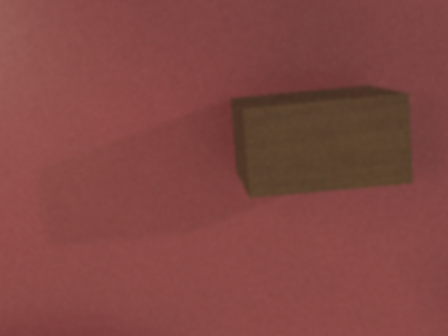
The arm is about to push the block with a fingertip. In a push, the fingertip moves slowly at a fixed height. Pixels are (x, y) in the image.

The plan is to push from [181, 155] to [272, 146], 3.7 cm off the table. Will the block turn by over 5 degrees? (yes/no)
no
